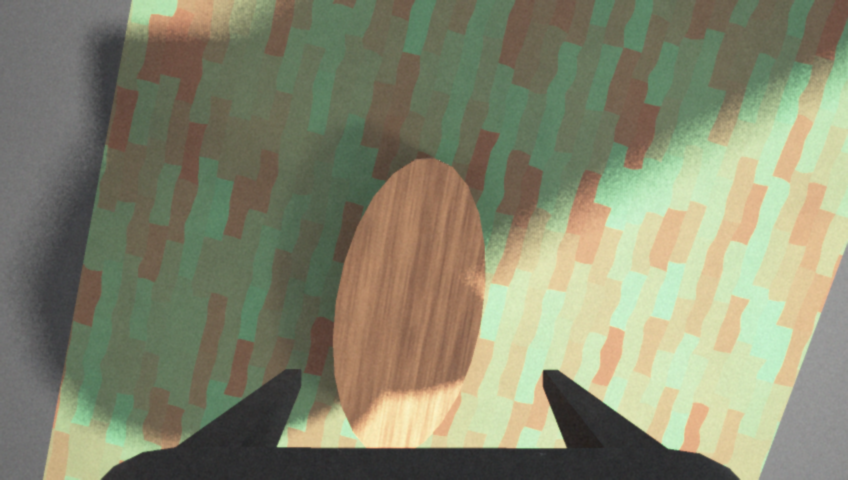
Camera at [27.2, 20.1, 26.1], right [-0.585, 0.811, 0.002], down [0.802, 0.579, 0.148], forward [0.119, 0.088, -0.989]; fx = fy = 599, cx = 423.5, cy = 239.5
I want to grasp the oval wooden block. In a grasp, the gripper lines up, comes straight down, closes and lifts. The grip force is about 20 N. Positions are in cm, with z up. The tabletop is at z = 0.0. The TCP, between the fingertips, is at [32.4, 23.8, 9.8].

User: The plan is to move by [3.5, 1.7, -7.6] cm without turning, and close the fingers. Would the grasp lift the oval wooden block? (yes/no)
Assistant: yes

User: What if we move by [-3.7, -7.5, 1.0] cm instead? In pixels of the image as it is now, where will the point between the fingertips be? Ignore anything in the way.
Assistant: [266, 111]

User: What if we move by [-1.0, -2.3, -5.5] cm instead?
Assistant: [387, 267]

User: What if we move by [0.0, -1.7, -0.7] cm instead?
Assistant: [374, 335]

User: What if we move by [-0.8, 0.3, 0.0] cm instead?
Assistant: [446, 361]
